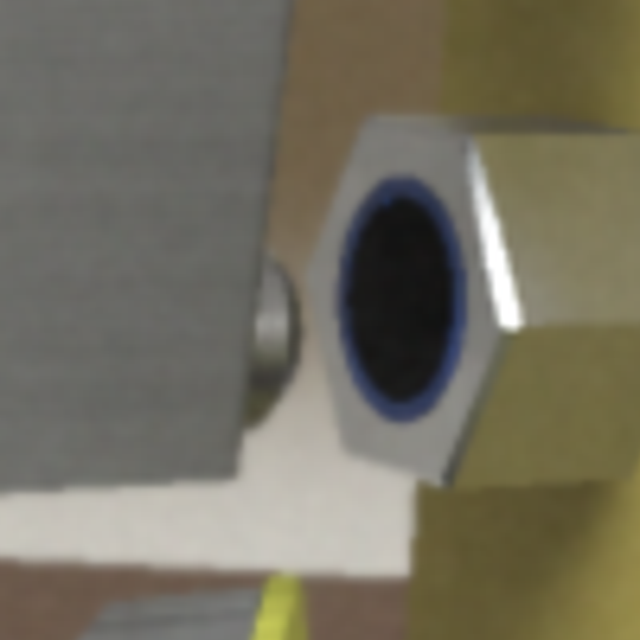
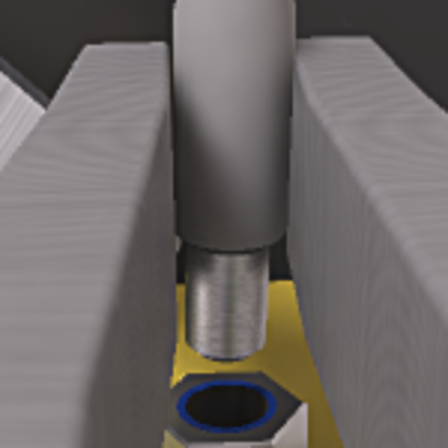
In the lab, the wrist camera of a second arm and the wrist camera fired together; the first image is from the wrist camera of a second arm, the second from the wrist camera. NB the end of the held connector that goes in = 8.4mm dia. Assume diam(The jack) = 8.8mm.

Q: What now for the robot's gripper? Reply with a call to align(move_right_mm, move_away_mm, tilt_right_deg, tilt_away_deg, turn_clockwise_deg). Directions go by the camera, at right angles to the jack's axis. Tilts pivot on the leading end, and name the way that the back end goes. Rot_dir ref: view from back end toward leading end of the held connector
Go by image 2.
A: align(0.1, -1.2, -2, 0, 0)
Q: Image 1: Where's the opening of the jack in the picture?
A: (400, 299)
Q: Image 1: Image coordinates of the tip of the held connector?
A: (269, 331)
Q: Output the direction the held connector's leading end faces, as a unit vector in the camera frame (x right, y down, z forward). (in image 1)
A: [0.80, 0.06, 0.60]
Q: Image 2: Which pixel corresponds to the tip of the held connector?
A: (224, 348)
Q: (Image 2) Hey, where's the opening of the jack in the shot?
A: (226, 405)
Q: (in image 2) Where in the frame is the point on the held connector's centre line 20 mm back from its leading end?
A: (230, 170)
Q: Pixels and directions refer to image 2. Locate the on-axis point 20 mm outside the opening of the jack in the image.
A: (224, 234)
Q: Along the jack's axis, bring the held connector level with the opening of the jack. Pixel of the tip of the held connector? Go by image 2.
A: (225, 399)
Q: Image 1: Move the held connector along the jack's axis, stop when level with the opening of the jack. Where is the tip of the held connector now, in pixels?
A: (400, 327)
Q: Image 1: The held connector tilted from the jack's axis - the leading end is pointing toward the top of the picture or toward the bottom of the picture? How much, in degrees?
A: 0.4 deg down
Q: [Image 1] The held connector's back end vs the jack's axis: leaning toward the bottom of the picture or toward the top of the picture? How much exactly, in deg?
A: 0.4 deg up
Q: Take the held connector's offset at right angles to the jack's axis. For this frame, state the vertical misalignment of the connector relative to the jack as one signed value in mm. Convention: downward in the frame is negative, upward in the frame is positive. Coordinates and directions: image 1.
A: -1.2 mm
